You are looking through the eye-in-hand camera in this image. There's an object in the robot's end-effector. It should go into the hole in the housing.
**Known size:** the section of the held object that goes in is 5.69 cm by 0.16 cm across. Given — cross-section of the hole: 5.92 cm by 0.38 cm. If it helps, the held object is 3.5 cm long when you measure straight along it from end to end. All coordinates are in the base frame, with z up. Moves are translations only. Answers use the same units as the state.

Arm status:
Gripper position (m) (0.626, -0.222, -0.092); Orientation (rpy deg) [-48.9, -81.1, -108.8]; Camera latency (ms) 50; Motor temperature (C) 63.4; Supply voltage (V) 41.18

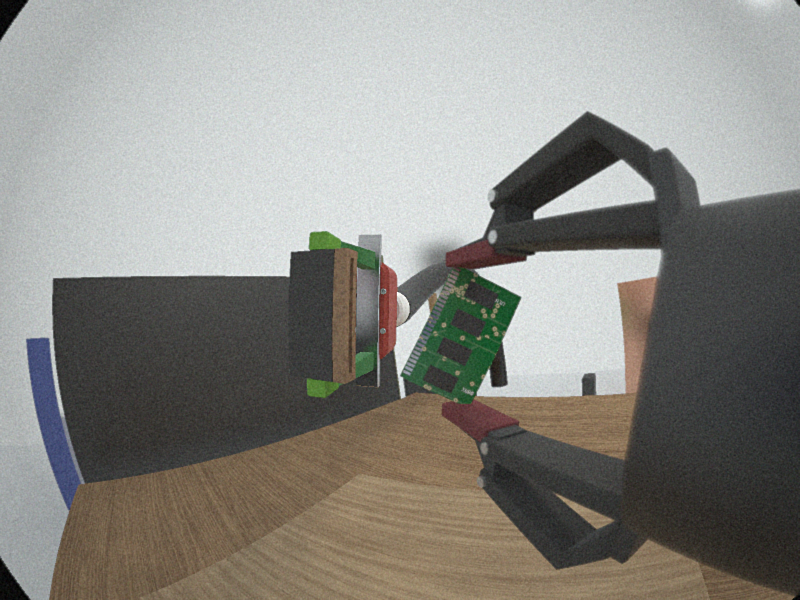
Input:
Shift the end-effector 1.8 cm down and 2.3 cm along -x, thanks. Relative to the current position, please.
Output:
(-0.023, 0.000, -0.018)
